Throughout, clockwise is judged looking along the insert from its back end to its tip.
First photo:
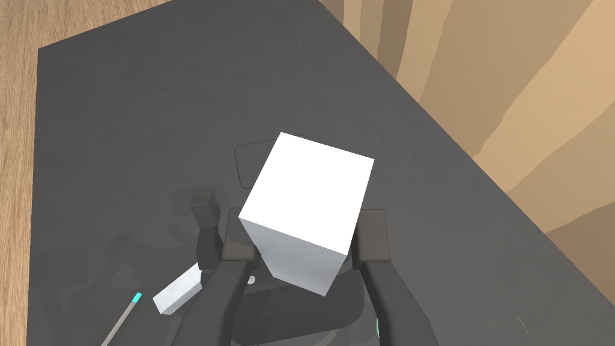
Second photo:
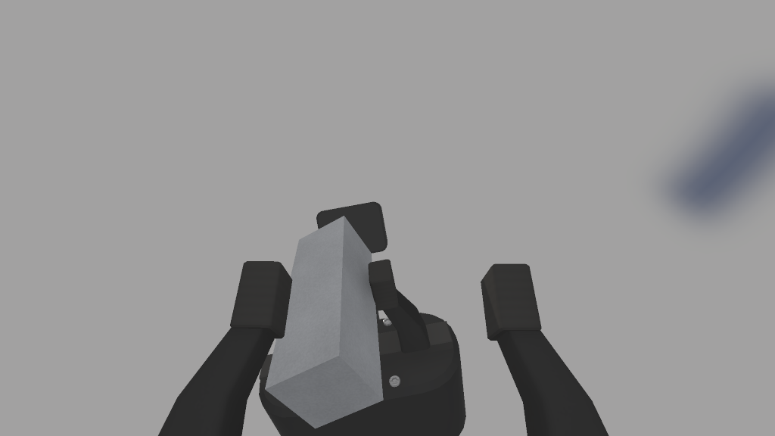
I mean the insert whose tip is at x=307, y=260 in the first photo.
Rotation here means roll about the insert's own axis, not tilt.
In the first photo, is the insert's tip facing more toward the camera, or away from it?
away
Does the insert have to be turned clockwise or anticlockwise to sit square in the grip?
anticlockwise
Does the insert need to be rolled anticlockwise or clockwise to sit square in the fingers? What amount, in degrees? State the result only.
19 degrees anticlockwise
